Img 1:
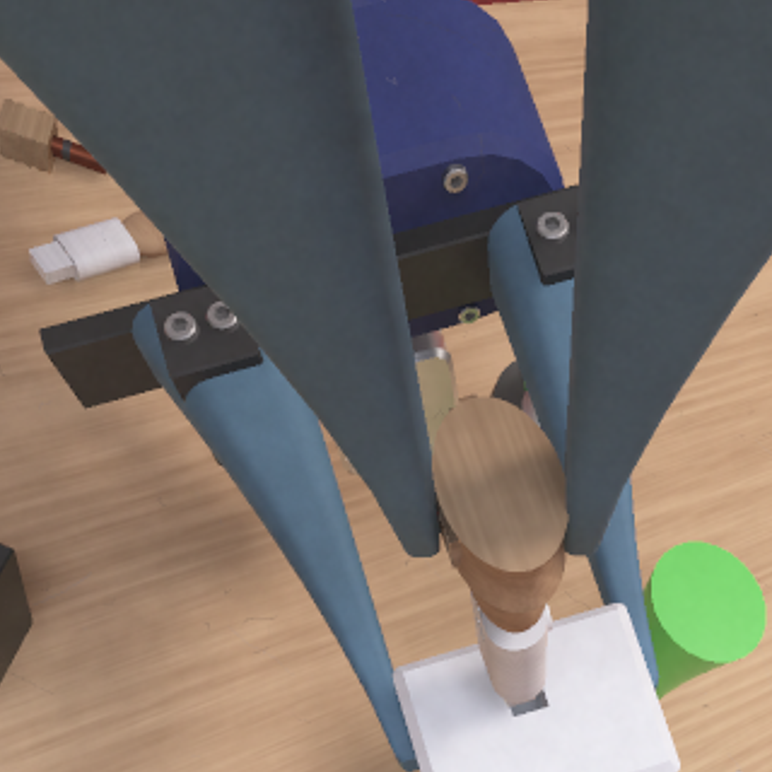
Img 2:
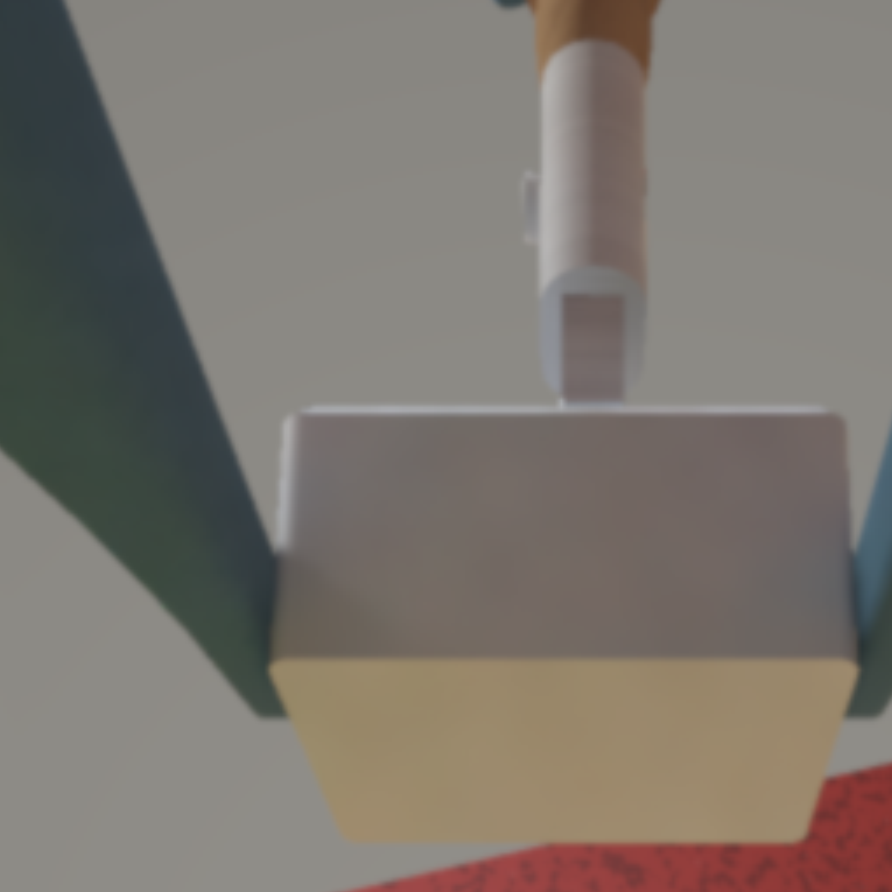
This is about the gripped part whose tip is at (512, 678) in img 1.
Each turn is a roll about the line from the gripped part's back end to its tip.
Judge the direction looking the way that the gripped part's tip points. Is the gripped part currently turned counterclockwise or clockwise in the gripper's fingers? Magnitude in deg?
Counterclockwise, 18°
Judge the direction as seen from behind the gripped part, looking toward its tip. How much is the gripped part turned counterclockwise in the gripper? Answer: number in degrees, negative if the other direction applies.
18
